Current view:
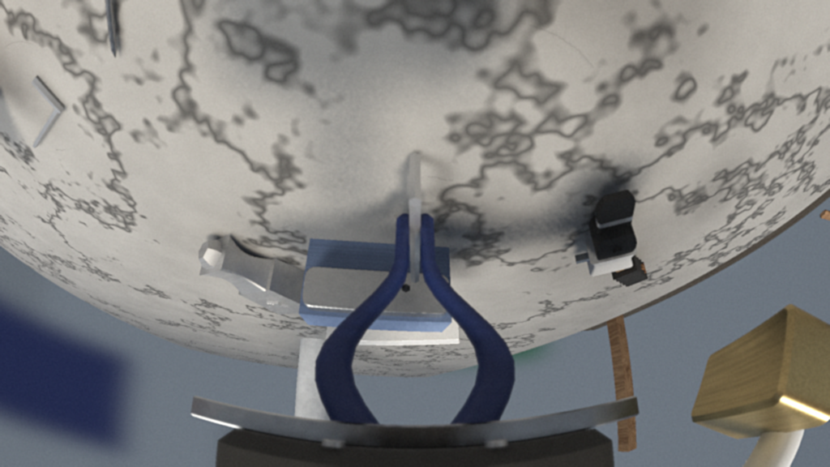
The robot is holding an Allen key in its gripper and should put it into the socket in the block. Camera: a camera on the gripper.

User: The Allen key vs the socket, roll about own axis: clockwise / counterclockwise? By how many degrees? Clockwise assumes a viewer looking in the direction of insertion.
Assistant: Unclear from this view: probably between 4° clockwise and 25° counterclockwise. A closer look or another angle would help.

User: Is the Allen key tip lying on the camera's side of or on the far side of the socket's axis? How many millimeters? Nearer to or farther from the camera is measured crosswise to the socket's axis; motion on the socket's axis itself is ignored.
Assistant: 1.3 mm to the far side

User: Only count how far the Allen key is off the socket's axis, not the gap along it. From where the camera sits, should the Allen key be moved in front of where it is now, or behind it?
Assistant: in front

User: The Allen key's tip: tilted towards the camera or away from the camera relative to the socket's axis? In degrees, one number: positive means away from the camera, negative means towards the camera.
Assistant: -5

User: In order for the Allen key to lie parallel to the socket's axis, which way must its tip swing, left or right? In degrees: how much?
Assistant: 8° left

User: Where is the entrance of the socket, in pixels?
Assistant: [405, 288]

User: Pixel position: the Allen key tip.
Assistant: [415, 279]

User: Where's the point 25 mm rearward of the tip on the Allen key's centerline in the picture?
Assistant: [415, 246]

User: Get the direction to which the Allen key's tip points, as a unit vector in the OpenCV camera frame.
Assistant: [0.00, 0.59, 0.81]

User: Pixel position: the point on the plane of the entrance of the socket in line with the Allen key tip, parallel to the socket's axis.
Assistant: [412, 287]
